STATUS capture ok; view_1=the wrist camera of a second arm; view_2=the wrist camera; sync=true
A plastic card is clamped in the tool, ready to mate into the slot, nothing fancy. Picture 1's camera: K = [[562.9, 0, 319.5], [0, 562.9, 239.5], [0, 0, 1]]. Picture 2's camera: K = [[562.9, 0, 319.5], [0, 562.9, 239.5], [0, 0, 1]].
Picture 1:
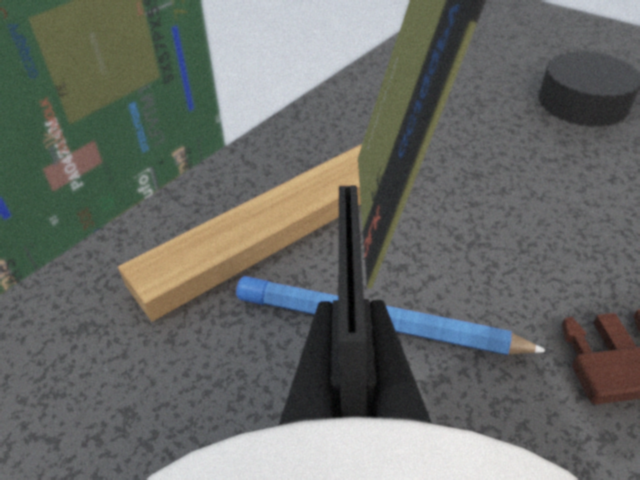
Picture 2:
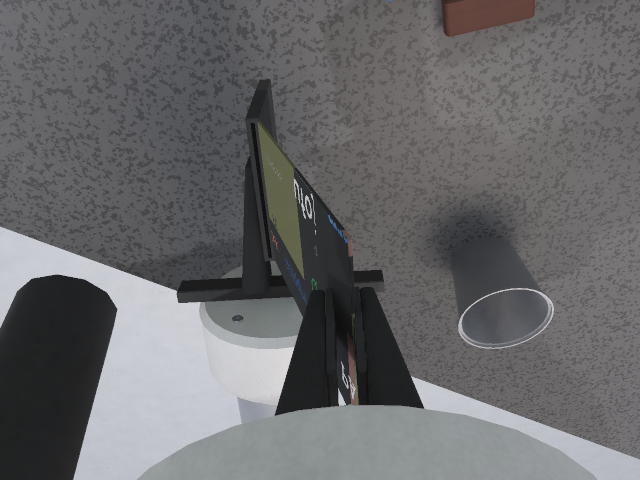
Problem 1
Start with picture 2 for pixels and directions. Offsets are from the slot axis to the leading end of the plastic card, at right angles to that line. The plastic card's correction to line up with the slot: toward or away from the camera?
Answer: Away
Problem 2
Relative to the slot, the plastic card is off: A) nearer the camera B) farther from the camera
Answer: A
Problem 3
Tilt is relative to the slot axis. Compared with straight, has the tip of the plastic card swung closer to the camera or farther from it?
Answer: farther
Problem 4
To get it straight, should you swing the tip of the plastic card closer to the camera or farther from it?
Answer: closer
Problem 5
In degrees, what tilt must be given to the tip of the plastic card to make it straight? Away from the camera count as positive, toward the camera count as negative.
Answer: -6°
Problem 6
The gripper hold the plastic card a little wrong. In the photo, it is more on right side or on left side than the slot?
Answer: Right side
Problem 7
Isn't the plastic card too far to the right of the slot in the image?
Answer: Yes
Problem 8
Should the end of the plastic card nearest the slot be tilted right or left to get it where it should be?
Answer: right
